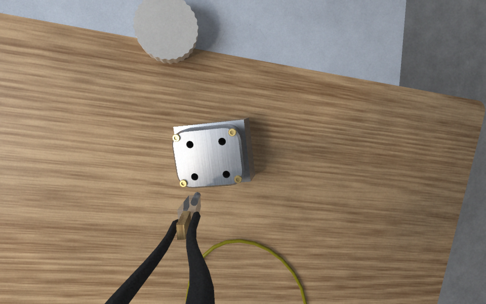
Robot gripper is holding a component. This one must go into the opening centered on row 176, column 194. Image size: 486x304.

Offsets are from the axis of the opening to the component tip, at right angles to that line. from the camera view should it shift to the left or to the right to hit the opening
to the left
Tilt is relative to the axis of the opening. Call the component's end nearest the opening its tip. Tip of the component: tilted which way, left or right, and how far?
8° to the left
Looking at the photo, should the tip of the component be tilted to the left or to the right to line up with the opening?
To the right.
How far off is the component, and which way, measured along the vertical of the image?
10.6 mm toward the bottom
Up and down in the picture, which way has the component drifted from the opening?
Down
